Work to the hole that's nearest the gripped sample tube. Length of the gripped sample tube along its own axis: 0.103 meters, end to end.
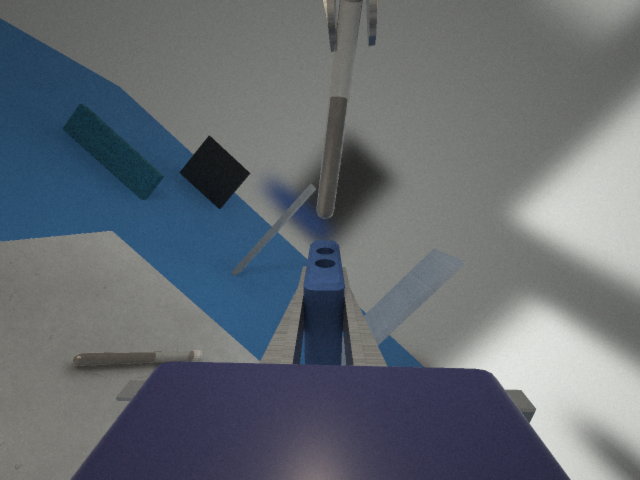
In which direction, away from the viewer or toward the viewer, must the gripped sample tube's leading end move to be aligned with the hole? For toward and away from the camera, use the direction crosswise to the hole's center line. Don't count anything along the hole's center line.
away
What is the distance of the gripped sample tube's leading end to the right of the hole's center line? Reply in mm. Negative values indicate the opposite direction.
-0.8
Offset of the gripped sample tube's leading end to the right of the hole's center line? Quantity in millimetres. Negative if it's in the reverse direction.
-0.8
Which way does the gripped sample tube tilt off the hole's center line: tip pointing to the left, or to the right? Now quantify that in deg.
6° left
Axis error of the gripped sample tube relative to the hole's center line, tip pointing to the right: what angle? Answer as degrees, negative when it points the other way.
-6
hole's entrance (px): (325, 250)
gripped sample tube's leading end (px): (324, 218)
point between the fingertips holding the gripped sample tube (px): (352, 43)
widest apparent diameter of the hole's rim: 18 px
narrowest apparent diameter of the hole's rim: 7 px
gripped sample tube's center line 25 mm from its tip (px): (330, 170)
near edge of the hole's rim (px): (325, 254)
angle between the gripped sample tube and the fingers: 19°
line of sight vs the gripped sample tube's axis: 76°
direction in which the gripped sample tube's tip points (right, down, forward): [-0.11, 0.93, 0.34]
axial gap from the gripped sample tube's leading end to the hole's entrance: 20.5 mm
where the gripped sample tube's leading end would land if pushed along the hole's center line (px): (323, 253)
